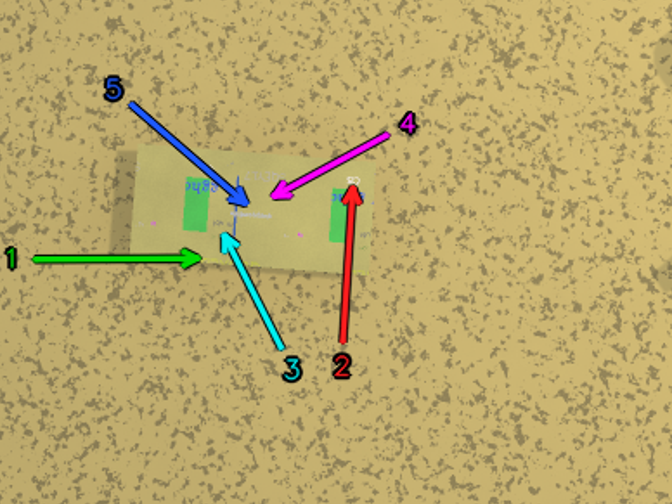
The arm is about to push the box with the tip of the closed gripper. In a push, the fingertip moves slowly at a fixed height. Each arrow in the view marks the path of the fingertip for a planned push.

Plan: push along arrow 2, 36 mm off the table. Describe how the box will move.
It slides, and turns counterclockwise by about 35° (seen from above).

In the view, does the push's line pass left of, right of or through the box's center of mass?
Right of it

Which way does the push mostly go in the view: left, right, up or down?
up

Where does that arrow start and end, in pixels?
From (342, 341) to (352, 188)
